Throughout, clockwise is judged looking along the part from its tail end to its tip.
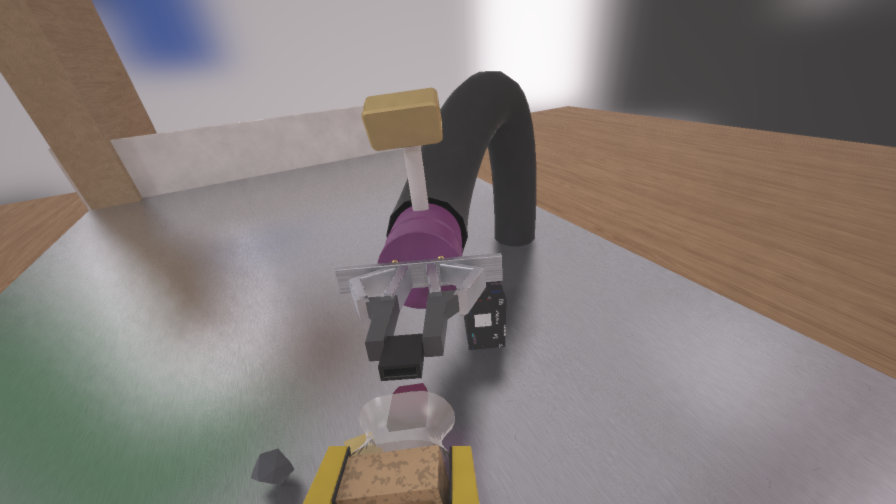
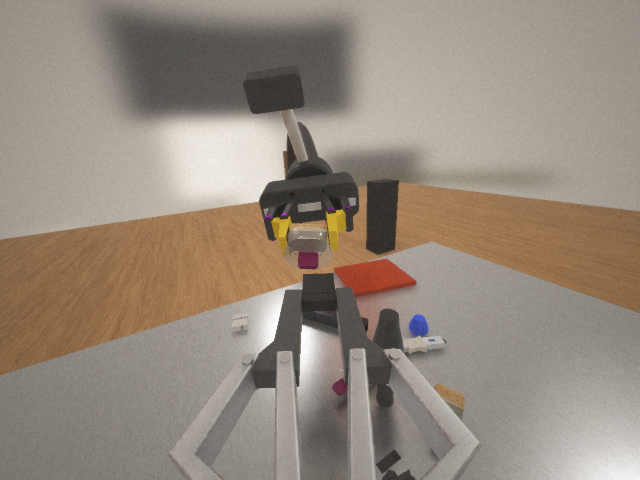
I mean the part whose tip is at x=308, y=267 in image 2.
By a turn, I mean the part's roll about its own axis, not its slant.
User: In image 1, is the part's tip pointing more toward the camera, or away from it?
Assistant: Away

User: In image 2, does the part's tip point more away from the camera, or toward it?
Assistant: Toward

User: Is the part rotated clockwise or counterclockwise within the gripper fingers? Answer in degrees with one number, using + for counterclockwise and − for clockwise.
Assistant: 10
